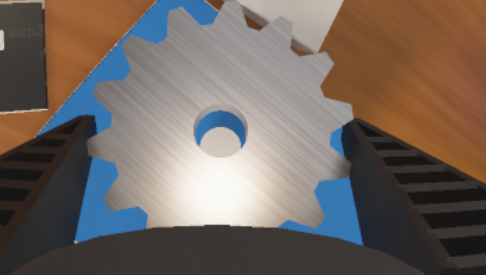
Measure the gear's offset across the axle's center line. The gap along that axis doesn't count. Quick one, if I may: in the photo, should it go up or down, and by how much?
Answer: Down, 1 mm
